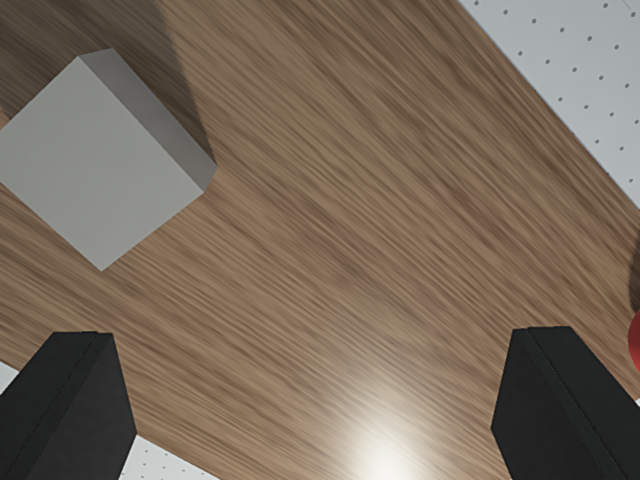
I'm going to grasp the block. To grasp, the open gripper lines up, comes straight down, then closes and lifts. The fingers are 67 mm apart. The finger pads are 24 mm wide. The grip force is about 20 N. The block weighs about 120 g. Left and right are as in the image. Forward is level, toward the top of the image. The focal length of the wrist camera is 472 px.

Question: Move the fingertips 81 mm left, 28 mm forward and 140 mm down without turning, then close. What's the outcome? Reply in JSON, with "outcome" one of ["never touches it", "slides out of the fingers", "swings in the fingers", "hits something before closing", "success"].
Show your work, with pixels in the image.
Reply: Open fingertips: (36, 91) and (198, 91)
Their height above the table: 11 mm
Way in: a finger hits the block at (9, 121).
Answer: {"outcome": "hits something before closing"}
